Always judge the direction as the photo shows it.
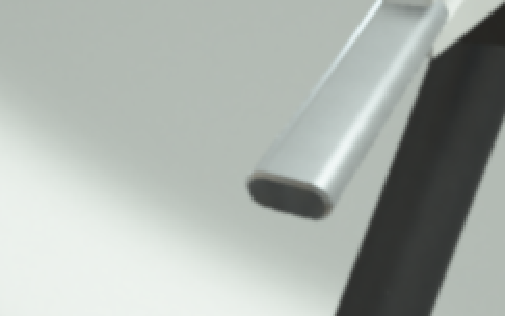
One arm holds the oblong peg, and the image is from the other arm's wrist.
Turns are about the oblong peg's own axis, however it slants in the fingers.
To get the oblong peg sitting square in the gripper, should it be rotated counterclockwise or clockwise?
counterclockwise
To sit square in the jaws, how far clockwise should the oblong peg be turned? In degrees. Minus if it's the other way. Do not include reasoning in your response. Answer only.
-6
